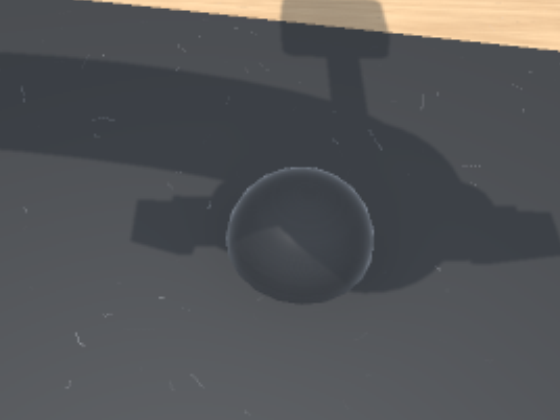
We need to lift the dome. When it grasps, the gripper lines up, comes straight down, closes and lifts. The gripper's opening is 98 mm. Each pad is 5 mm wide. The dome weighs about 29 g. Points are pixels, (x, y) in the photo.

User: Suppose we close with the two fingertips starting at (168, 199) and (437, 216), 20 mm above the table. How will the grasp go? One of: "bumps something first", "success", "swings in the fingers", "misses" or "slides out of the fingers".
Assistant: slides out of the fingers
